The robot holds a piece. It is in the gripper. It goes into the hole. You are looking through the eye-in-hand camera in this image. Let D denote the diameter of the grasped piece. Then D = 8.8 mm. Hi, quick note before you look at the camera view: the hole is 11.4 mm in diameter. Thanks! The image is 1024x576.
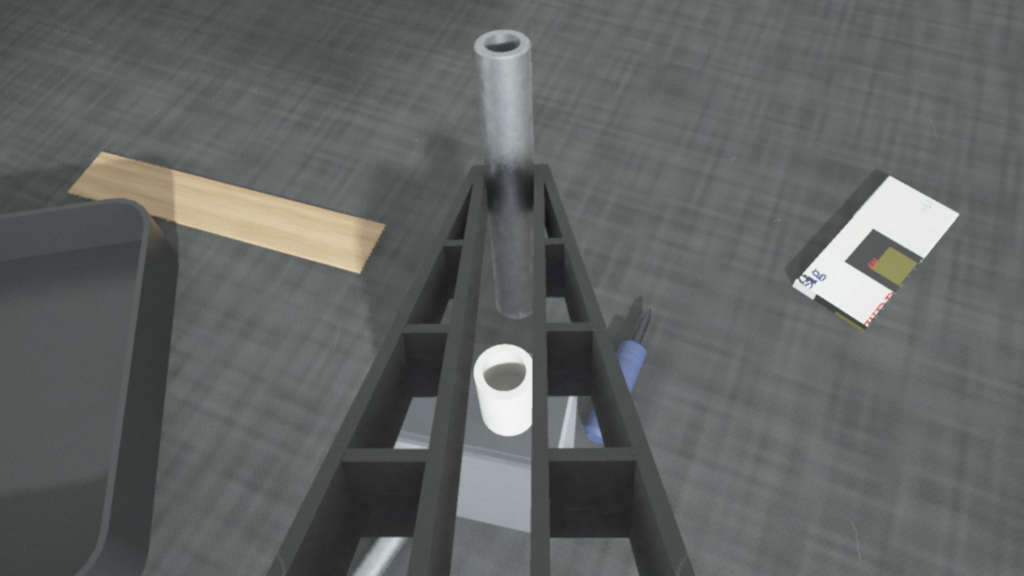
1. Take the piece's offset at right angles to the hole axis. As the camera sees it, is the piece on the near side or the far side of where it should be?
the near side
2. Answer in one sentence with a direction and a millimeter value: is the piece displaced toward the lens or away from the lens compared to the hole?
It is displaced 3.0 mm toward the lens.
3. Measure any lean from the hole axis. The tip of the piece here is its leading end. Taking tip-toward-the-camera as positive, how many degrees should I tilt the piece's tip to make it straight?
-10 degrees
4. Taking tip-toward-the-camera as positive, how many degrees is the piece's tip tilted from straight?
10 degrees
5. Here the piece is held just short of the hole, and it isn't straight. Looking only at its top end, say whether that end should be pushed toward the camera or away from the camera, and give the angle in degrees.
Toward the camera, 10°
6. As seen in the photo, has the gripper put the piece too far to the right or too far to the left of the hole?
It has put it too far to the right.
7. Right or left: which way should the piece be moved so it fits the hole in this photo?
left
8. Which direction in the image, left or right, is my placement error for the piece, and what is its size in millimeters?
Right, 4.4 mm
